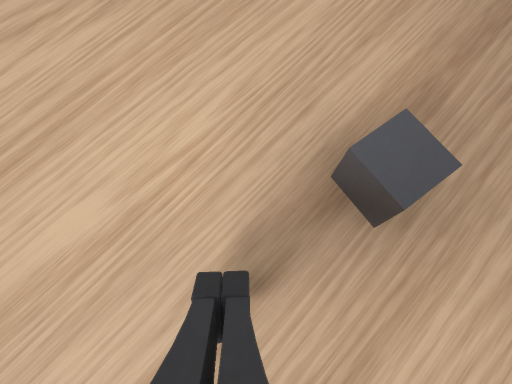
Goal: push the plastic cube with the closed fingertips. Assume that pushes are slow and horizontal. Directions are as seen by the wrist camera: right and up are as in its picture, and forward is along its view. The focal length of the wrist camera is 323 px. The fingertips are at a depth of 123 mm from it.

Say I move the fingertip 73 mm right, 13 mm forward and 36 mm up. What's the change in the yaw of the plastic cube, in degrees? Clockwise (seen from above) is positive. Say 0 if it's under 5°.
-48

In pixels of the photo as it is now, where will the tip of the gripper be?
(399, 198)

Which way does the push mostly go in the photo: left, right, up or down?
right

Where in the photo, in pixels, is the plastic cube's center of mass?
(389, 171)

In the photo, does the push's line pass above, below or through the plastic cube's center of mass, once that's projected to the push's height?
Below it
